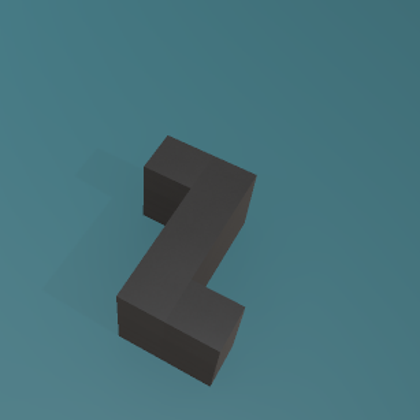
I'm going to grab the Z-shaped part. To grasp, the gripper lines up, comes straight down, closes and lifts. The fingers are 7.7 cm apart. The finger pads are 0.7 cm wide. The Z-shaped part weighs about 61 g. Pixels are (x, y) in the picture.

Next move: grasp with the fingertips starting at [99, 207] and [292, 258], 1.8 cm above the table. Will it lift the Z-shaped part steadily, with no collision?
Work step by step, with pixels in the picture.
Way in: clear.
The fingers overlap it by 1.5 cm from their tips.
Width at the pads: 2.0 cm
Once gripped, the pads press on it about 10° from head-on.
Weight: about 61 g
Center of mass: [188, 255], 1.0 cm horizontally from the middle of where it's gripped
The pads can hold that.
Answer: Yes.
